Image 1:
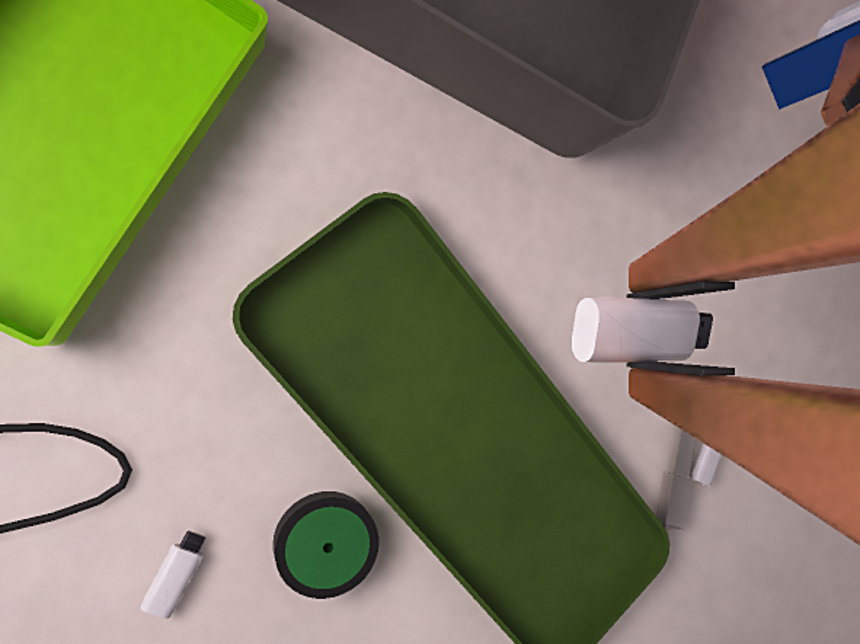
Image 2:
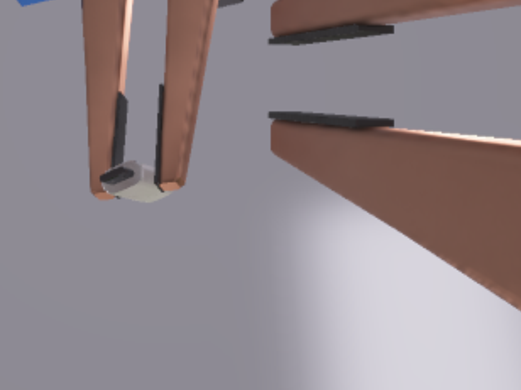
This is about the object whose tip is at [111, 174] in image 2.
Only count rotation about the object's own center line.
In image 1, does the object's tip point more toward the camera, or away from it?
away

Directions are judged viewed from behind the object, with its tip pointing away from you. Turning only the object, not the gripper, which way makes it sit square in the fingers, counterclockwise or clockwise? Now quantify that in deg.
counterclockwise, 14°
